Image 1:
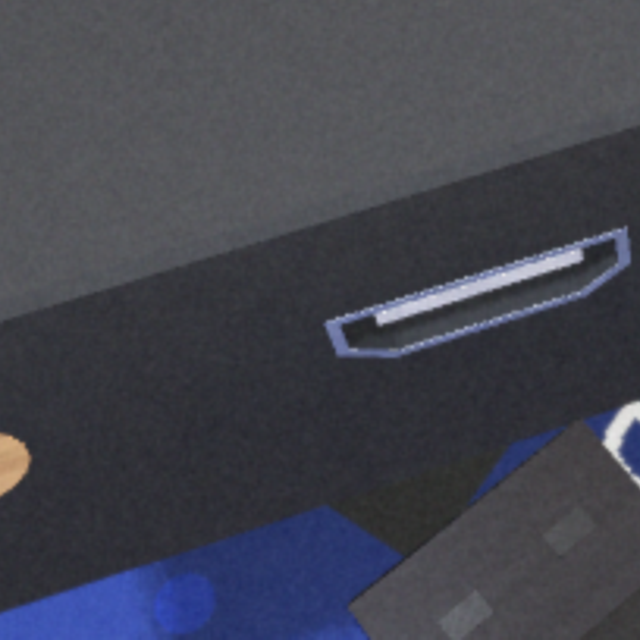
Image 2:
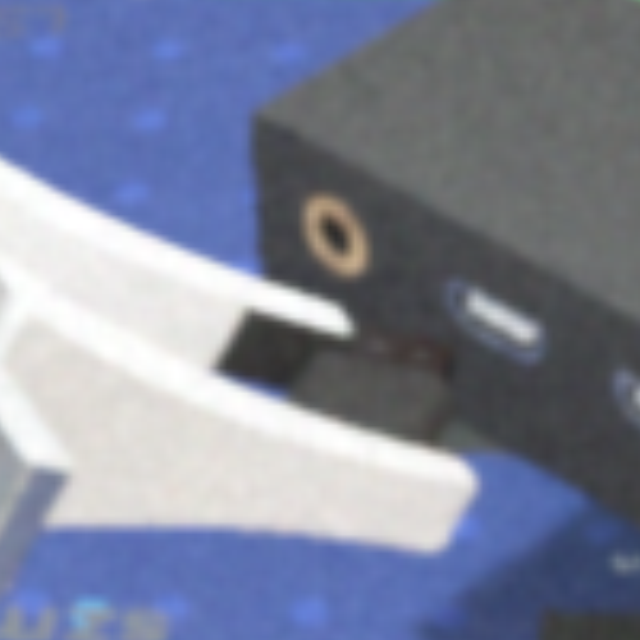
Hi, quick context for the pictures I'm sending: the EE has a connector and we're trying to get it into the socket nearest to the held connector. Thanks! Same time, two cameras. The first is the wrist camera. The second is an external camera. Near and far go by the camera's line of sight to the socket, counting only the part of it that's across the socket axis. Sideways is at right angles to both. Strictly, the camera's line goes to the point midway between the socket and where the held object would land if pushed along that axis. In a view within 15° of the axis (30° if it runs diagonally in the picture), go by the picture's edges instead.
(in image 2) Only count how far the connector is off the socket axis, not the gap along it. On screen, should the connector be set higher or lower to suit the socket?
lower
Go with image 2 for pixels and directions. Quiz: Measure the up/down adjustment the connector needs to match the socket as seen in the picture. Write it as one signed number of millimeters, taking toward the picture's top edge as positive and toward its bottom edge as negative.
-3.6 mm
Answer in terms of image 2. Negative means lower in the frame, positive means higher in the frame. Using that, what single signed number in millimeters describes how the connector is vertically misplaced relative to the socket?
+3.6 mm
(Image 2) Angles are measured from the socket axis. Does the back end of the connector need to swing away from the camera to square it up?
Yes
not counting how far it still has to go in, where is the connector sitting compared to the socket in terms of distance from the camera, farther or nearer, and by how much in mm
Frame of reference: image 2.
farther, 1.6 mm
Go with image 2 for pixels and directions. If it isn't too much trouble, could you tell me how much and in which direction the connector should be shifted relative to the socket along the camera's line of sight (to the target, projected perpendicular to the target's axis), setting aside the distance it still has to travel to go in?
1.6 mm toward the camera
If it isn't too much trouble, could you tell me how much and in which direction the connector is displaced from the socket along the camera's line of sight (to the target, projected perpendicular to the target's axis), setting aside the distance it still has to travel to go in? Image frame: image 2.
1.6 mm away from the camera
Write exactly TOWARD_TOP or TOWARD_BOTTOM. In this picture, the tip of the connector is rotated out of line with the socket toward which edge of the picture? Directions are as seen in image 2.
TOWARD_TOP
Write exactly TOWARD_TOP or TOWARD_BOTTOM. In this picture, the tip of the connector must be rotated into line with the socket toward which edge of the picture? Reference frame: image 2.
TOWARD_BOTTOM
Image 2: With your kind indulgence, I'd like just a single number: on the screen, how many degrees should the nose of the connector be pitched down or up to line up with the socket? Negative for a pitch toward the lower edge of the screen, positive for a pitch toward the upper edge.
-15°
